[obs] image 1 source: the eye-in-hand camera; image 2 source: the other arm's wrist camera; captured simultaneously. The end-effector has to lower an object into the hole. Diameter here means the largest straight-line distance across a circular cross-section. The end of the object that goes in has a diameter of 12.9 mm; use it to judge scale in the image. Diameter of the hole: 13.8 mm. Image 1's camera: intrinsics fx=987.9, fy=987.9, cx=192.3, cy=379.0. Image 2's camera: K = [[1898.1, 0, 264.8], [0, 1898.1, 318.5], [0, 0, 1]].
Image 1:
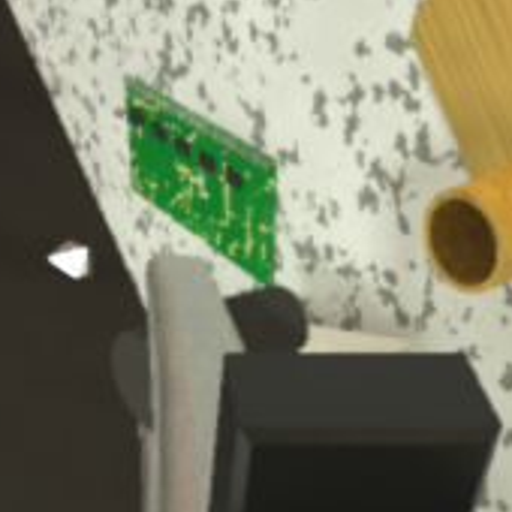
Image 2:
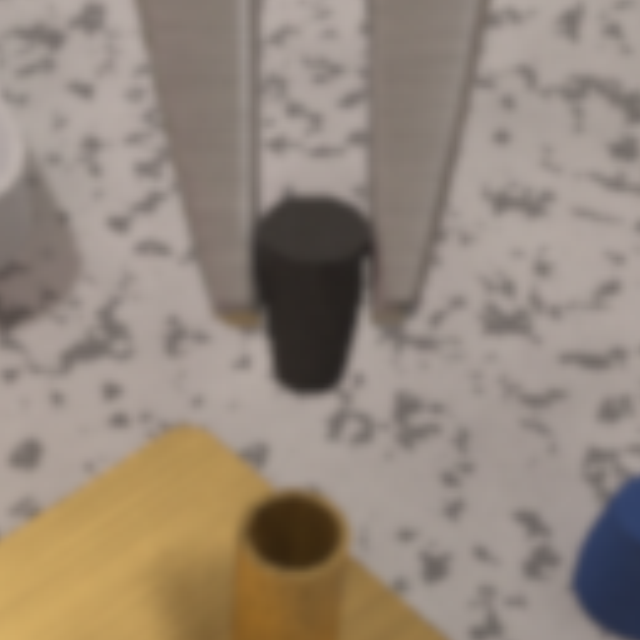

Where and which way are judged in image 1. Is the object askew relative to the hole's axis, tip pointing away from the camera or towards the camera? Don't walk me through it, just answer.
away
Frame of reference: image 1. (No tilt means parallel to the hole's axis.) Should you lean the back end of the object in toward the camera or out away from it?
away
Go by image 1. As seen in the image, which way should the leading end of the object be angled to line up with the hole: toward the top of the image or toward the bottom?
bottom
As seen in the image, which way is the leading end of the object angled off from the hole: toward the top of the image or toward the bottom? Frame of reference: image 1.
top
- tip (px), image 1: (284, 318)
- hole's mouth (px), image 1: (461, 242)
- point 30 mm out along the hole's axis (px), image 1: (306, 307)
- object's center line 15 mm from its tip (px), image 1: (198, 358)
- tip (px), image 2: (309, 371)
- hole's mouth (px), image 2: (294, 532)
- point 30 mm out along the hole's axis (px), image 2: (306, 392)
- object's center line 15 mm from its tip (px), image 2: (312, 282)
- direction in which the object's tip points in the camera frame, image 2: [-0.02, 0.76, 0.65]
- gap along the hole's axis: 3.4 cm
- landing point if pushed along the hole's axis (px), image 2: (294, 531)
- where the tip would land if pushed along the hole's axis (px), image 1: (462, 243)
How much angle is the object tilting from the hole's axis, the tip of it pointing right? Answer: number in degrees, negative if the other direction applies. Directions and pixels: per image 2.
2
